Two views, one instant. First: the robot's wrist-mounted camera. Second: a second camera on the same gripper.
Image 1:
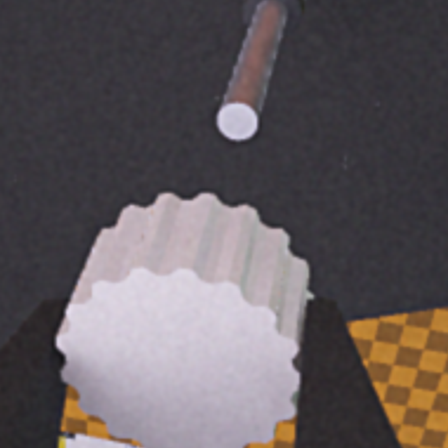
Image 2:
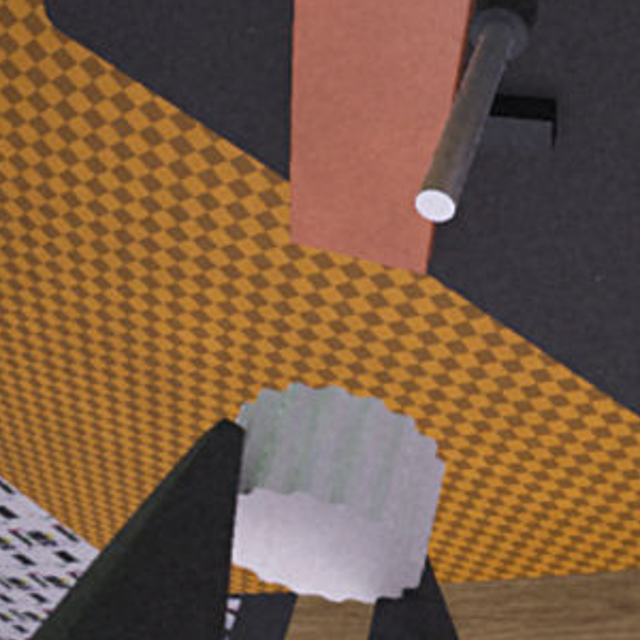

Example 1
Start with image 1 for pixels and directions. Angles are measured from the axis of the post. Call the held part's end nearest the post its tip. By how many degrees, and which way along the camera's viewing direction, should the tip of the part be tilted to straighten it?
2° away from the camera
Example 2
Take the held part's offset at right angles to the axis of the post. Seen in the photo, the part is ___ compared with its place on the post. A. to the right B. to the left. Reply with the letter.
A
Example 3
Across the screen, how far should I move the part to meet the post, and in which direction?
2 mm to the left
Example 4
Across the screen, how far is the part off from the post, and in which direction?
2 mm to the right
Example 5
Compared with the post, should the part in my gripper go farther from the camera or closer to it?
It should go farther from the camera.
